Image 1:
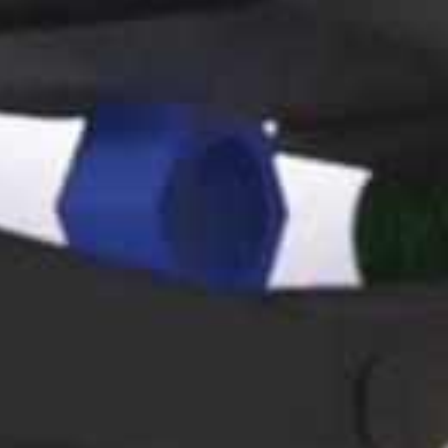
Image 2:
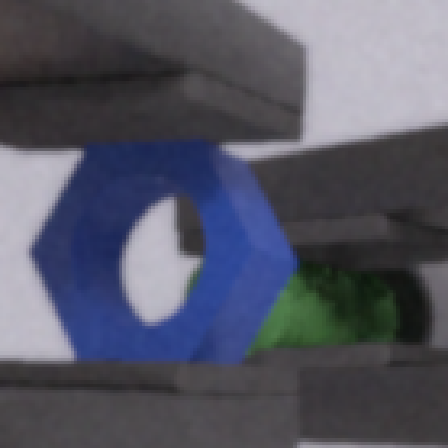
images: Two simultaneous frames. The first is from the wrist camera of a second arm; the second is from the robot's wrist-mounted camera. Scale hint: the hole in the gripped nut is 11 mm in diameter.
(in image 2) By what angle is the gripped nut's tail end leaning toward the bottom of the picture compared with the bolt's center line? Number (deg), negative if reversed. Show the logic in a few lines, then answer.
Leading end at [187, 265]
10 mm back along its center line: [127, 247]
If it were straight, that would be at [126, 254]
The difference has a component of 7.7 px toward the top of the picture
At about 13.99 px/mm, that's 7.7 / 13.99 = 0.6 mm
Its tail end leans asin(0.6 / 10) = 3° that way, so its leading end points toward the bottom of the picture
Final answer: -3

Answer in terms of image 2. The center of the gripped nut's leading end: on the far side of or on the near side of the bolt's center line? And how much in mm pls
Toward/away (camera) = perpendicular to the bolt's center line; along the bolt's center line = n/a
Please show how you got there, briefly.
Image 2: leading end at [187, 265], bolt at [232, 303]
Image 1: leading end at [230, 211], bolt at [380, 238]
Let g be the gap along the axis, d the offset away from image 2's camera, and s the offset downward in image 2
s ≈ -2.4 mm
In image 2 it looks 3.8 mm out along the axis: 0.42 g + 0.91 d + 0.02 s = 3.8
In image 1 it looks 10.6 mm out along the axis: 0.89 g - 0.44 d - 0.05 s = 10.6
Solving: g = 11.3 mm, d = -1.0 mm
Final answer: Near side, 1.0 mm

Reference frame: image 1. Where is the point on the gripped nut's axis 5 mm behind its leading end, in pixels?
[170, 210]

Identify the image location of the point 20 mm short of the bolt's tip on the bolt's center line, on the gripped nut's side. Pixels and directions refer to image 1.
[138, 247]

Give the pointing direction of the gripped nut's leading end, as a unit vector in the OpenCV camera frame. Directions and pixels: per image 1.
[0.93, 0.05, -0.36]

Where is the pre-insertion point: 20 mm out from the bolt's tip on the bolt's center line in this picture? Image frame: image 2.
[119, 287]

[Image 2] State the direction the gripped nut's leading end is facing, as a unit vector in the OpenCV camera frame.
[0.44, 0.08, 0.90]

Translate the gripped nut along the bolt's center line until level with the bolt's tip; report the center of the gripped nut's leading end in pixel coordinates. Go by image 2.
[246, 275]

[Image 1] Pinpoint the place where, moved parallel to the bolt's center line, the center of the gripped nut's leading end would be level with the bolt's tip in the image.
[371, 205]
